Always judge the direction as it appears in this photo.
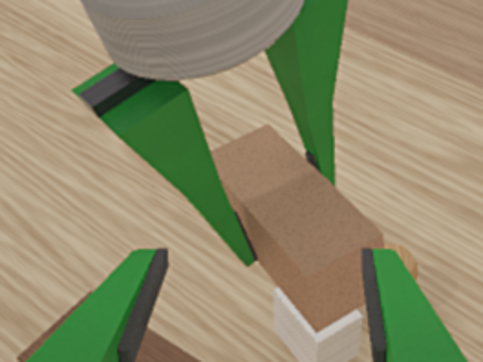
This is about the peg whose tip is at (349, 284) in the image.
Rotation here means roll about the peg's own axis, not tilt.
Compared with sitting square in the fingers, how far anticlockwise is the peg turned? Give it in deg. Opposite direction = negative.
-8
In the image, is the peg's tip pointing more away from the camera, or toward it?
toward
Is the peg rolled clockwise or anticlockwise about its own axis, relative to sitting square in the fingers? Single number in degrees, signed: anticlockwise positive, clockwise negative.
-8
